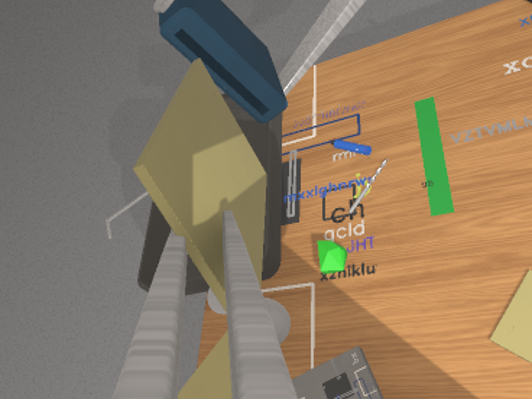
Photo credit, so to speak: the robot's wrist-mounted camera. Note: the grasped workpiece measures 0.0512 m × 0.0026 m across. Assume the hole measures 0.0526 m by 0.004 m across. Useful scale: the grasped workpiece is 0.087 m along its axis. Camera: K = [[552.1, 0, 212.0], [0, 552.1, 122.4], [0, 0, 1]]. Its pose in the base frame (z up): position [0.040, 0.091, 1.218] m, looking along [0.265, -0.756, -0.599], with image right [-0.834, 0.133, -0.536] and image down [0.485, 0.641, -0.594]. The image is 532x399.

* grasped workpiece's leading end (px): (231, 119)
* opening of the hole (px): (224, 74)
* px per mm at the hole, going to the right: 2.6
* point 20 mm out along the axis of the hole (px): (231, 105)
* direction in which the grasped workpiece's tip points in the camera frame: [0.11, -0.36, 0.92]
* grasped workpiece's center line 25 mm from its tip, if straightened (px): (241, 165)
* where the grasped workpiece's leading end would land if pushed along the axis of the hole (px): (224, 88)

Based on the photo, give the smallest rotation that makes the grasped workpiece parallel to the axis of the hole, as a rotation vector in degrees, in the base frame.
[-21, 0, 2]

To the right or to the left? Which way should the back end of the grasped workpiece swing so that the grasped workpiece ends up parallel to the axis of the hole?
right

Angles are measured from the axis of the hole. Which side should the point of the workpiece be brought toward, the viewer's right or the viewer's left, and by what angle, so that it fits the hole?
The viewer's left, 9°

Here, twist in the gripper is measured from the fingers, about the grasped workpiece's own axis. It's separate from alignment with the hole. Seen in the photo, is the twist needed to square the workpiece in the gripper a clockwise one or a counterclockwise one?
It's a clockwise twist.

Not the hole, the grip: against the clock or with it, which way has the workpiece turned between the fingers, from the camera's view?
against

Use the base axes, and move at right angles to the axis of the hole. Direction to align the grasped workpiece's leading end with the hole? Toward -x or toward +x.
-x

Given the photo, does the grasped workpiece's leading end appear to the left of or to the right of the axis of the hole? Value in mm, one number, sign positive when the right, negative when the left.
-1

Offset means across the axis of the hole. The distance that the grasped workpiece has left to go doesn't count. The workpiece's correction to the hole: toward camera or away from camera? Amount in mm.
Toward camera, 6 mm.

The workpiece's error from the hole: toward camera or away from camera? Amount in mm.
Away from camera, 6 mm.

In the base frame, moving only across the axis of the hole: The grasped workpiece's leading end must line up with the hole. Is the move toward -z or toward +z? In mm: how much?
5 mm +z

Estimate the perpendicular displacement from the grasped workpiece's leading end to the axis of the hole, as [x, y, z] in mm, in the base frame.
[-3.4, -0.3, 5.4]

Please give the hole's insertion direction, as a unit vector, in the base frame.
[0.00, -1.00, -0.05]

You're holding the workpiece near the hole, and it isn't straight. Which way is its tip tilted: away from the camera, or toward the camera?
away

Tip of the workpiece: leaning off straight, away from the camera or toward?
Away

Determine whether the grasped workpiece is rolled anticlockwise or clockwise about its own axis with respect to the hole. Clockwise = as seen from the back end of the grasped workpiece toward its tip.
clockwise

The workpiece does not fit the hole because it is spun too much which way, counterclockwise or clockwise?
clockwise
